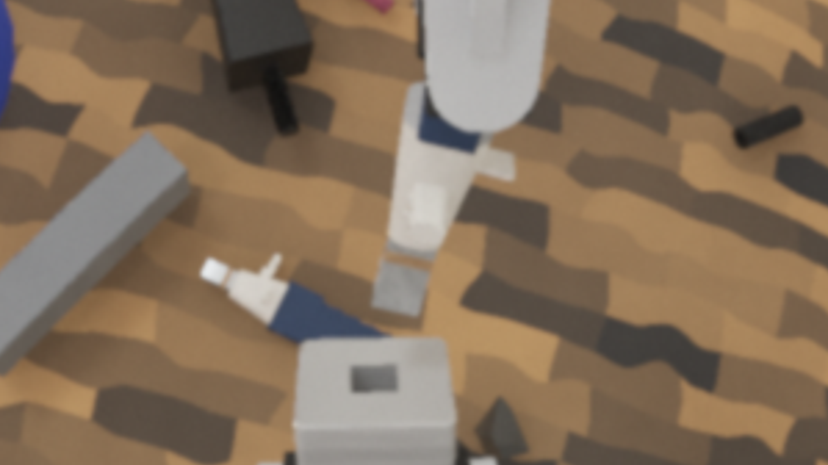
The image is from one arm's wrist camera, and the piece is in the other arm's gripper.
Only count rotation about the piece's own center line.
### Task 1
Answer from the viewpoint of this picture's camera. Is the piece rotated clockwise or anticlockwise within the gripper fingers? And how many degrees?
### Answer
5° clockwise
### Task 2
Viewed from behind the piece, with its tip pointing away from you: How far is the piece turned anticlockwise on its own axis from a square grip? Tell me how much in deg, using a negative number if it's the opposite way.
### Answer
-5
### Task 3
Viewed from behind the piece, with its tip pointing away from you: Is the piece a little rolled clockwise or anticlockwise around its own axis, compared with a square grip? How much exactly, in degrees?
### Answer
5° clockwise
